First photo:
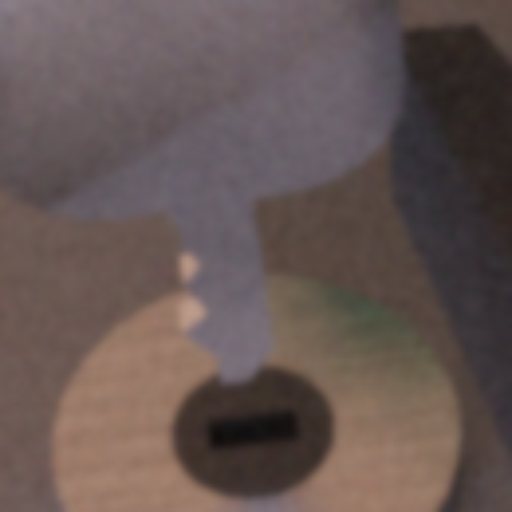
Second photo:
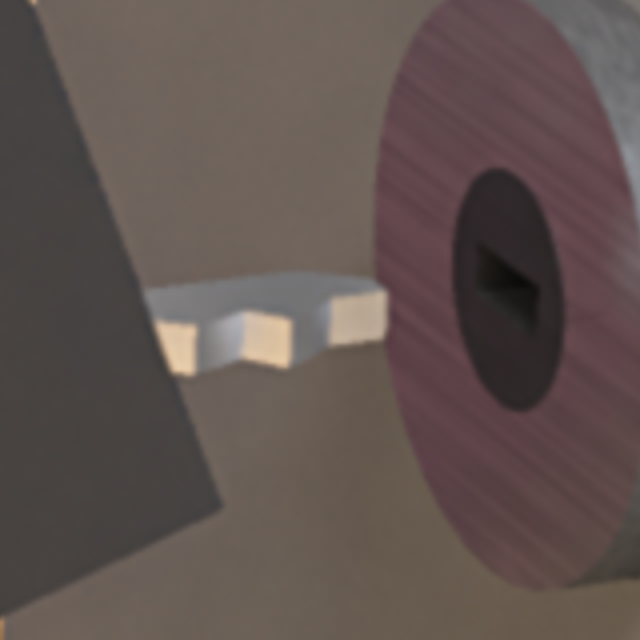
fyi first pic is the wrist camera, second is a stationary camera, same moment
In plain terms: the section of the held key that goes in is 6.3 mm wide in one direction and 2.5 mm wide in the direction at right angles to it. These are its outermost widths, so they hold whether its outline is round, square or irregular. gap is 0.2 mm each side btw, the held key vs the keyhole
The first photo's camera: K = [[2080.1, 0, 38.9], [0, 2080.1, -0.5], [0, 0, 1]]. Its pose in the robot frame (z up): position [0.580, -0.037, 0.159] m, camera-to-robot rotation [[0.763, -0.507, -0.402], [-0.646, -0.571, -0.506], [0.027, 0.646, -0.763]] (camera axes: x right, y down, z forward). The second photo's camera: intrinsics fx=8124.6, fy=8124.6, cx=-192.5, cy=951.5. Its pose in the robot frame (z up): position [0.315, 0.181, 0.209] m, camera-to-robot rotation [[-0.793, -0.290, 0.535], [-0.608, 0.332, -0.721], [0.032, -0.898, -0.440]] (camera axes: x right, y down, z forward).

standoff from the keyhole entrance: 8 mm
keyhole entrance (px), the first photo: [252, 430]
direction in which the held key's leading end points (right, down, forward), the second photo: [0.93, -0.14, 0.35]
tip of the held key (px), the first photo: [233, 368]
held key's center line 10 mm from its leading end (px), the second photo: [193, 331]
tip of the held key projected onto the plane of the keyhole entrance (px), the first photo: [245, 433]
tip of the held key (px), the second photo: [377, 308]
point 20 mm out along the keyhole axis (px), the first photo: [219, 250]
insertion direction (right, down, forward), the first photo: [0.18, 0.75, 0.64]
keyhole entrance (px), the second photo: [508, 290]
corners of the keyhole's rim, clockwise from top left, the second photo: [480, 240], [540, 287], [536, 340], [476, 293]
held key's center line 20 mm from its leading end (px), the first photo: [199, 175]
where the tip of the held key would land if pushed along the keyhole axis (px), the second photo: [513, 291]
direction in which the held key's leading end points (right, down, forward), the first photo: [0.17, 0.75, 0.64]
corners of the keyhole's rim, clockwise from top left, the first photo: [206, 421], [295, 409], [299, 439], [210, 451]
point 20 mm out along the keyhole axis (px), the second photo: [144, 336]
